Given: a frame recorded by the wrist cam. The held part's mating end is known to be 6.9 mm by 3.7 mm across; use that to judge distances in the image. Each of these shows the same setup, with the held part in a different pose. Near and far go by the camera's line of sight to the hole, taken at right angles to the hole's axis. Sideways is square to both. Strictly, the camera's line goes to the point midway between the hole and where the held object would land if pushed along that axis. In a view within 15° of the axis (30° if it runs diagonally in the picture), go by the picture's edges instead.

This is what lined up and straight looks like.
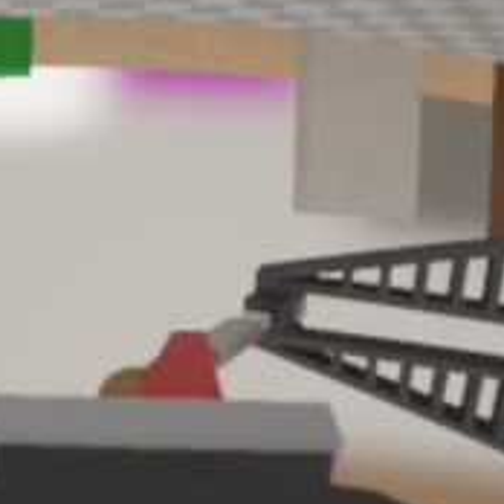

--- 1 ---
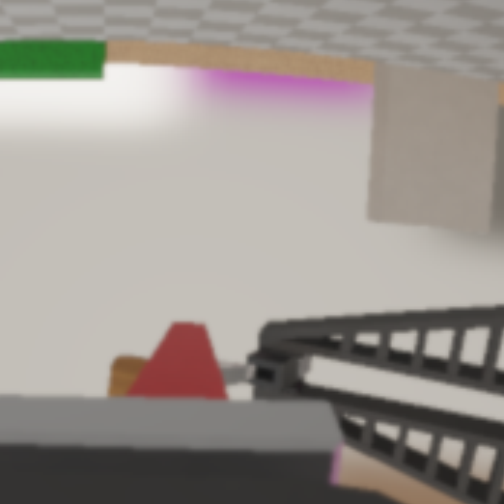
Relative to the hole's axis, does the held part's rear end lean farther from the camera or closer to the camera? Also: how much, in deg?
18.6° closer
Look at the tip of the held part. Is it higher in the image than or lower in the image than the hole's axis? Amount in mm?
4.3 mm higher
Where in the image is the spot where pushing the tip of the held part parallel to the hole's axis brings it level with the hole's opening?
[253, 363]
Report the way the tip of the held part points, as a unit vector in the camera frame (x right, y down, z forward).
[0.34, -0.08, 0.94]

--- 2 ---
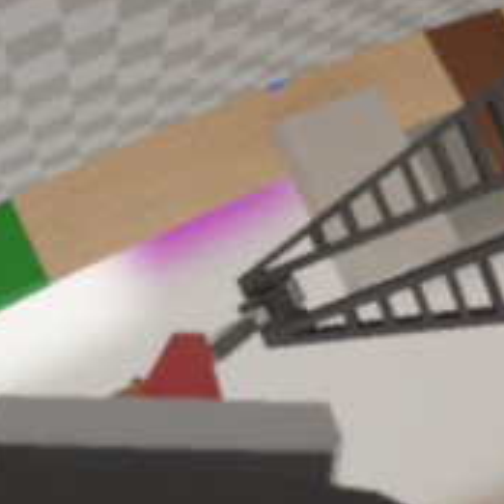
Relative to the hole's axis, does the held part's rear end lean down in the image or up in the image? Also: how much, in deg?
0.0°
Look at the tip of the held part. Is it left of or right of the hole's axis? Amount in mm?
0.0 mm
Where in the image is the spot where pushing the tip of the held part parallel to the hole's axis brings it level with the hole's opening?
[260, 313]
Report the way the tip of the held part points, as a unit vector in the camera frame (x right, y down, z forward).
[0.42, -0.37, 0.83]

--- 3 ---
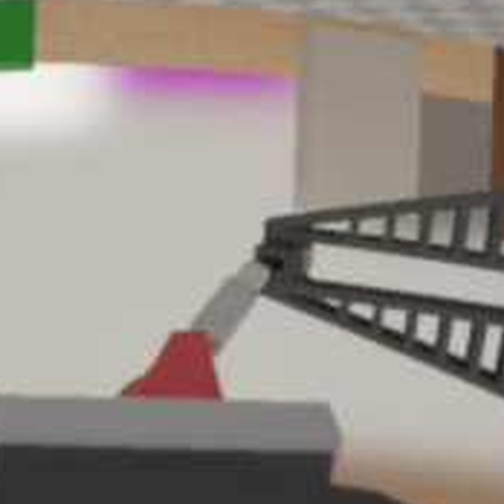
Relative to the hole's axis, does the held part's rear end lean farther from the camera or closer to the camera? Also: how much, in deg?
8.6° farther
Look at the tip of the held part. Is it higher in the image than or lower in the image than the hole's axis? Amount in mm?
0.7 mm higher
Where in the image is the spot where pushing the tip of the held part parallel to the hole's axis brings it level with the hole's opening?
[274, 259]
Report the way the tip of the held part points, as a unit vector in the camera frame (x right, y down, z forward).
[0.41, -0.60, 0.69]

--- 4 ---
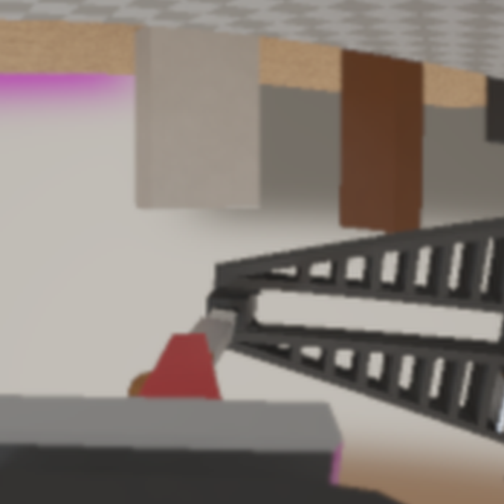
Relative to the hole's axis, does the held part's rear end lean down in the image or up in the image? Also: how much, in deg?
0.0°
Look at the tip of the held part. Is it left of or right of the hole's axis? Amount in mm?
0.0 mm
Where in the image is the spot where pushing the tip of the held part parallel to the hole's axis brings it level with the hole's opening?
[226, 314]
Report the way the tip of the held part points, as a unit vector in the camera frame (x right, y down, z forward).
[0.23, -0.37, 0.90]

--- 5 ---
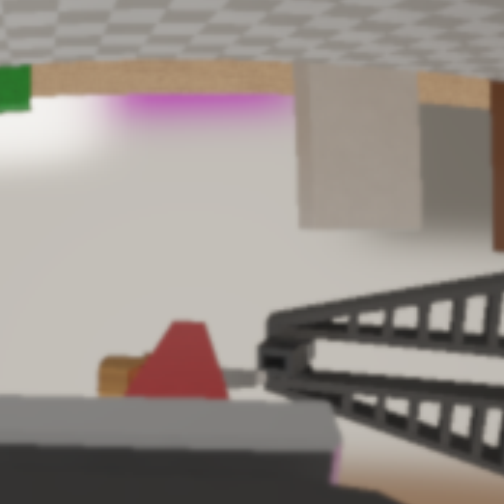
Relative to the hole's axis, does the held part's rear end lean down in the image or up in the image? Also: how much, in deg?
18.1° up
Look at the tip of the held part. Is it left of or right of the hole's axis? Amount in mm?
1.7 mm left
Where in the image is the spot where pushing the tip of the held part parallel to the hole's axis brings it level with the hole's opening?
[269, 364]
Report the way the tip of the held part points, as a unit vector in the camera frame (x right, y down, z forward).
[0.42, -0.04, 0.91]

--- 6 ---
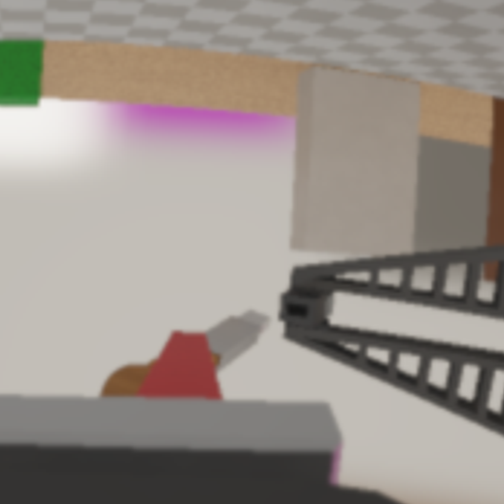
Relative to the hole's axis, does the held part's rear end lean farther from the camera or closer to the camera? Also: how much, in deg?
2.0° farther
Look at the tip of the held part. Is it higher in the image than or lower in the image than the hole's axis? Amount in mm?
3.4 mm higher
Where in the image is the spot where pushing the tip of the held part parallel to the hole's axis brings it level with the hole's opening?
[288, 302]
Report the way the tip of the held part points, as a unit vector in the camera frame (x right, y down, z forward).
[0.43, -0.34, 0.83]

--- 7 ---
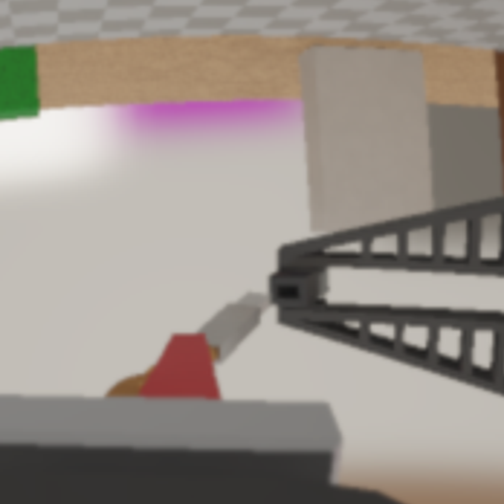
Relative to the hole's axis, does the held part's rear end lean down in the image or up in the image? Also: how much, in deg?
7.1° down
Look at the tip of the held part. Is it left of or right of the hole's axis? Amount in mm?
4.4 mm left
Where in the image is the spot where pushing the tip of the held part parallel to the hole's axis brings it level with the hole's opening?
[273, 290]
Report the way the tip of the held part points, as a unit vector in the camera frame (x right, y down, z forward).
[0.43, -0.46, 0.78]
